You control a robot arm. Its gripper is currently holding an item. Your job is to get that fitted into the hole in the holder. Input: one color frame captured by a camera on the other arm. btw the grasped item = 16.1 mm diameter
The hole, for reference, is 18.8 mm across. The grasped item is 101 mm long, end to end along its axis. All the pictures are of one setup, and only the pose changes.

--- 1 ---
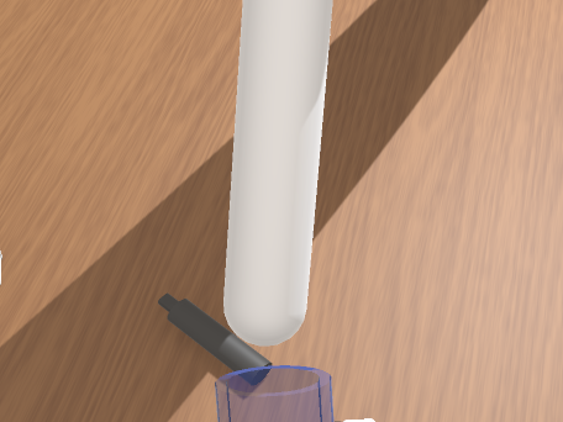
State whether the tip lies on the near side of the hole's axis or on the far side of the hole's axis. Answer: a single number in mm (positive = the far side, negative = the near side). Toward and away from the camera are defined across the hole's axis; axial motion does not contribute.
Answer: -3.6

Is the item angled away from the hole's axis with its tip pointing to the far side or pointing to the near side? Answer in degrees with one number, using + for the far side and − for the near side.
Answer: 3

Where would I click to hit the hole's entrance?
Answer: [272, 380]

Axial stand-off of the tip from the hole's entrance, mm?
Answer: 8.3 mm

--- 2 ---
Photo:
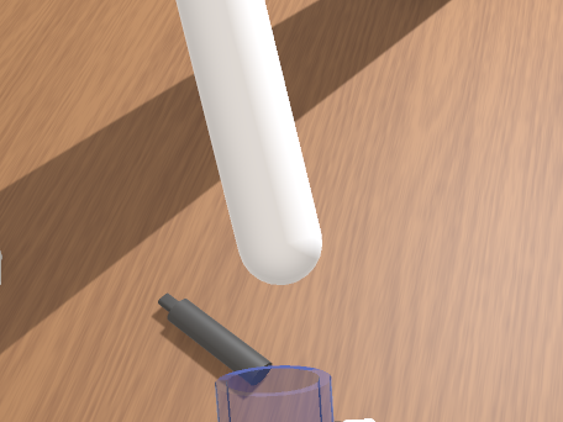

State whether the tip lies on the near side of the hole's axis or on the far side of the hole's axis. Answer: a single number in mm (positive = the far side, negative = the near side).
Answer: -4.0

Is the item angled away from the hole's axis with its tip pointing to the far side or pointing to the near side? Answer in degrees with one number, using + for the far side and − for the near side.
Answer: -3

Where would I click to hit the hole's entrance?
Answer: [272, 380]

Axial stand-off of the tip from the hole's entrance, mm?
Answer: 20.1 mm

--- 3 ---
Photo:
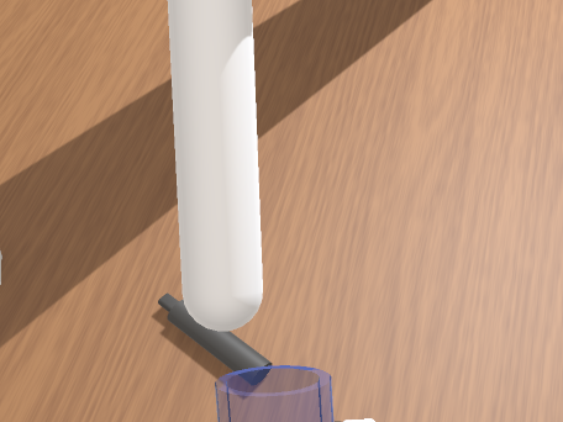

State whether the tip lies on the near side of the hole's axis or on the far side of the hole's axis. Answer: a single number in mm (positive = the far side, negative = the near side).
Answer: 0.3

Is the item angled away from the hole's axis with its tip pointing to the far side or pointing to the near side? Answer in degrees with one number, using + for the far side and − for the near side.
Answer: -1

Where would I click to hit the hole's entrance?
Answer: [272, 380]

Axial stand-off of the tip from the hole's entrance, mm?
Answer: 10.9 mm
